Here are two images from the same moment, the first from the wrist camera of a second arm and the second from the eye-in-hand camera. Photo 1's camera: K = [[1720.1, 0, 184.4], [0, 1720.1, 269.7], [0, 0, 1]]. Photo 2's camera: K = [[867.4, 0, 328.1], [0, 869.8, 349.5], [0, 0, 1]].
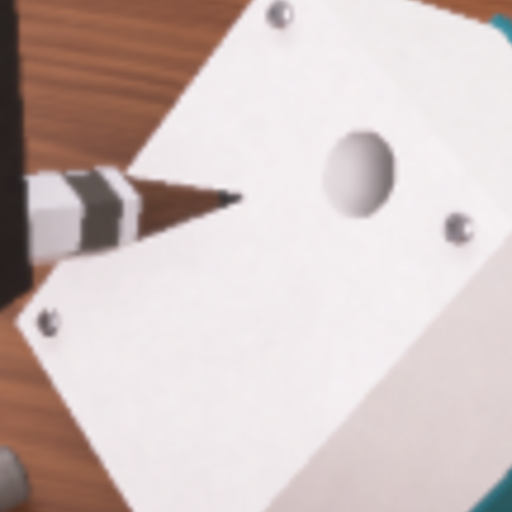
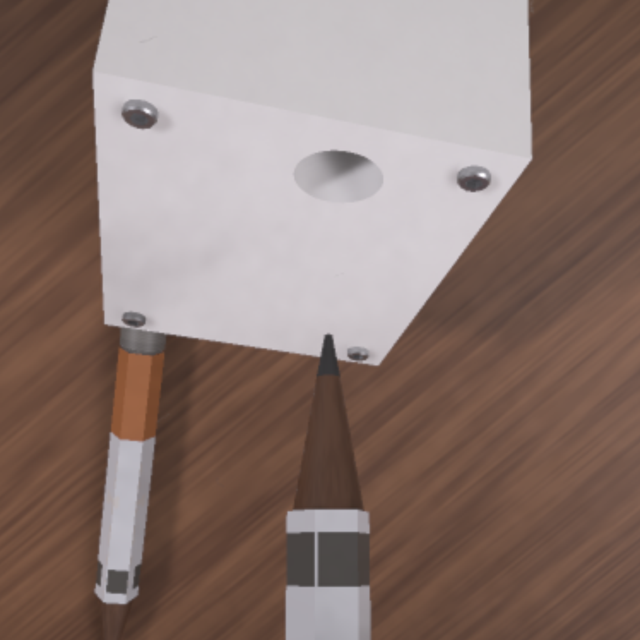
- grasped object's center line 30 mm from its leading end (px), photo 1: (61, 217)
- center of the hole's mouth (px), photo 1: (359, 174)
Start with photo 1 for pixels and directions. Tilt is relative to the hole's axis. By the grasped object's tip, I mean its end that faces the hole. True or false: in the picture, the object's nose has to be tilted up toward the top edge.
False
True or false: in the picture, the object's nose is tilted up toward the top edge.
True
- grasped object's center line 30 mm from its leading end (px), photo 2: (328, 575)
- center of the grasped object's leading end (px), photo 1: (240, 197)
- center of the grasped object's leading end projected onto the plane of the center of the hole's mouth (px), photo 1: (338, 212)
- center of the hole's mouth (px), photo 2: (338, 177)
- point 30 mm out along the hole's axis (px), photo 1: (208, 146)
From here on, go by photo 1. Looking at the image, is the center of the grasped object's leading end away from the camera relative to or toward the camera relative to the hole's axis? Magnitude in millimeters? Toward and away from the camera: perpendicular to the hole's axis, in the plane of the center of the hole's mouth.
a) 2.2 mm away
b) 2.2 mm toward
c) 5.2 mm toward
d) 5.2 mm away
a
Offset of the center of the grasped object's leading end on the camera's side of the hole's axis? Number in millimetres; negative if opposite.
-2.2
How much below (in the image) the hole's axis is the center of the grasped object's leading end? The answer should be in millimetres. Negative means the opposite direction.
5.4
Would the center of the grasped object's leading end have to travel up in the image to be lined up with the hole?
yes
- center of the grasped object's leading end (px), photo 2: (328, 335)
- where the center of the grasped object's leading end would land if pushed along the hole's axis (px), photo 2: (338, 202)
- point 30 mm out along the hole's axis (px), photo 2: (321, 390)
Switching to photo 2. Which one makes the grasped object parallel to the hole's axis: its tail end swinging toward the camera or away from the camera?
toward
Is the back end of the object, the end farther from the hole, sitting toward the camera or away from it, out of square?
Away from it
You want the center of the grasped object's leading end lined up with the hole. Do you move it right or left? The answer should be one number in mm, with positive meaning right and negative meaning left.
-0.3
